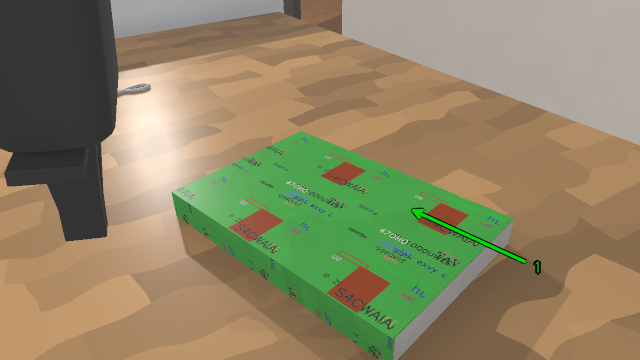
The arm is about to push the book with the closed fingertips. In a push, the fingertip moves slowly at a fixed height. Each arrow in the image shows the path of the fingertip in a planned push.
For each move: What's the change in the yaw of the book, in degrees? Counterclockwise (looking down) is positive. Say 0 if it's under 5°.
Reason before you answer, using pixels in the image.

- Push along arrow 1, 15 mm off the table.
Center of mass: (333, 217)
Path: (524, 261) to (413, 210)
Looking along the push, its line passes 44 mm right of the center of mass.
Pushing on the right turns it counterclockwise.
Answer: 13
